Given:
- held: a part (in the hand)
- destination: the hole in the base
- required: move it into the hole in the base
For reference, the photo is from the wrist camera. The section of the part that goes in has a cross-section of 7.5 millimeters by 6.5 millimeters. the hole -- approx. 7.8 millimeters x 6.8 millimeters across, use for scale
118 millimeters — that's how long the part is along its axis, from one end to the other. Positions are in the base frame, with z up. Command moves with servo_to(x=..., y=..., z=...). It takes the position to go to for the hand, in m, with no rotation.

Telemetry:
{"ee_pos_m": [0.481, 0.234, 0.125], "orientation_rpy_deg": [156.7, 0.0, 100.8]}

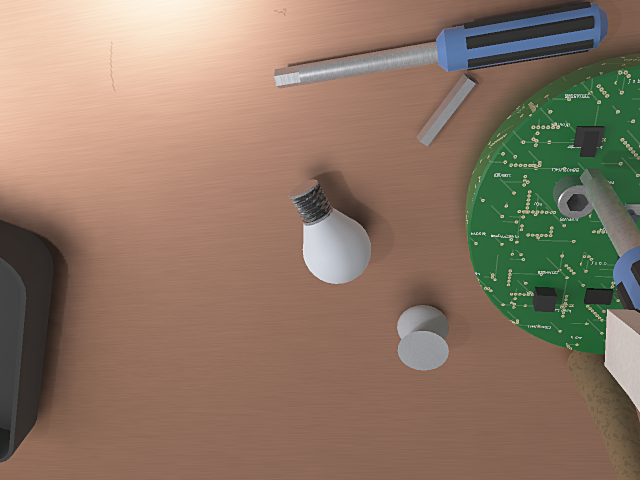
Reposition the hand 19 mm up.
servo_to(x=0.481, y=0.234, z=0.144)

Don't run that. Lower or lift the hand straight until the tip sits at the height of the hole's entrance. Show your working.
Now at [0.481, 0.234, 0.125]
Move by [0.000, 0.000, -0.009]
x: 0.481 + 0.000 = 0.481
y: 0.234 + 0.000 = 0.234
z: 0.125 - 0.009 = 0.116
So: servo_to(x=0.481, y=0.234, z=0.116)
